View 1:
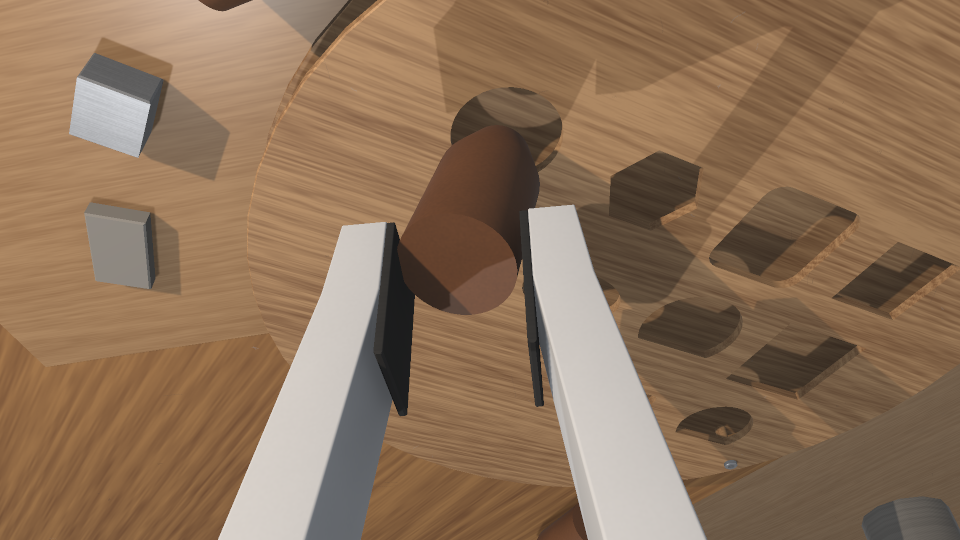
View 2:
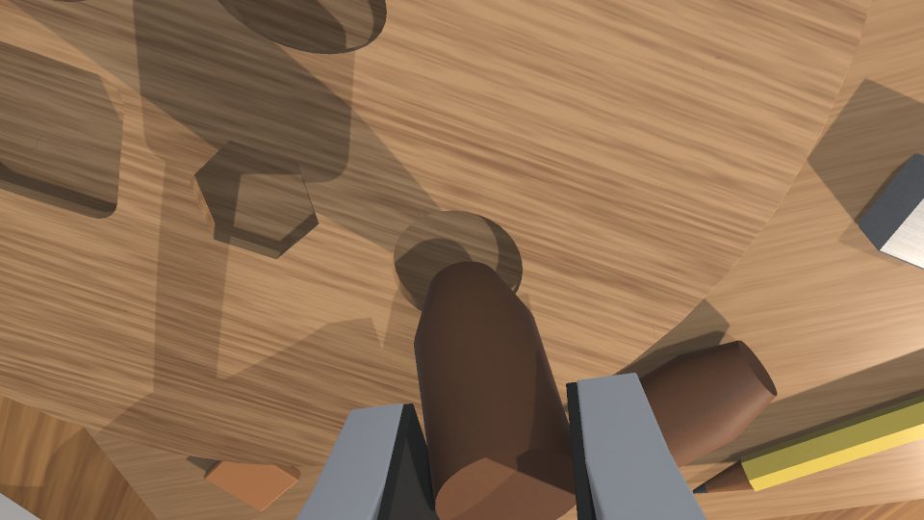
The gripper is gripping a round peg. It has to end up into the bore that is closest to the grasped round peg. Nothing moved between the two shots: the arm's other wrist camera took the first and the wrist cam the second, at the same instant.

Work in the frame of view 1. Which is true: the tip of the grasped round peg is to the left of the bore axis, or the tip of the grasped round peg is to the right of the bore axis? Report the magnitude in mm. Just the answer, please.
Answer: 2.5 mm left

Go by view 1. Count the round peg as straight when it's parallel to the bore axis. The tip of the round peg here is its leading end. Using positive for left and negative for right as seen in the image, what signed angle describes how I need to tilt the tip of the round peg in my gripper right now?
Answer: 11°

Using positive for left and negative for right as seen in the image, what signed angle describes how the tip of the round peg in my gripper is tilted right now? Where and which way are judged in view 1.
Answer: -11°

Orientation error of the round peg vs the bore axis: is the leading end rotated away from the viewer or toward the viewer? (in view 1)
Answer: Away
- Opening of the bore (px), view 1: (506, 136)
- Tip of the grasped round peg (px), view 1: (498, 154)
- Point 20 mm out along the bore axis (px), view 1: (510, 182)
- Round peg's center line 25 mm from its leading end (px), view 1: (481, 200)
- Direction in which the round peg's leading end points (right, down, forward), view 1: [0.19, -0.58, 0.79]
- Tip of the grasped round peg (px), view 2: (464, 289)
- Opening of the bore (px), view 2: (456, 269)
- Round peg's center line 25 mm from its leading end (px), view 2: (483, 373)
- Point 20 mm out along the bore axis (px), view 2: (448, 319)
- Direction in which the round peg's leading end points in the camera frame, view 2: [-0.15, -0.63, 0.76]
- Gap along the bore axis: 8.4 mm
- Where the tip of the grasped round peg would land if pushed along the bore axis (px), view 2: (467, 269)
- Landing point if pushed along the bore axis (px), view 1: (497, 135)

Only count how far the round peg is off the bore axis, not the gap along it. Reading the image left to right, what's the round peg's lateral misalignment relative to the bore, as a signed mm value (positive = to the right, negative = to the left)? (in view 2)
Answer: +2.6 mm

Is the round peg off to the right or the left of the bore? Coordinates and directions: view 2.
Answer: It's off to the right.
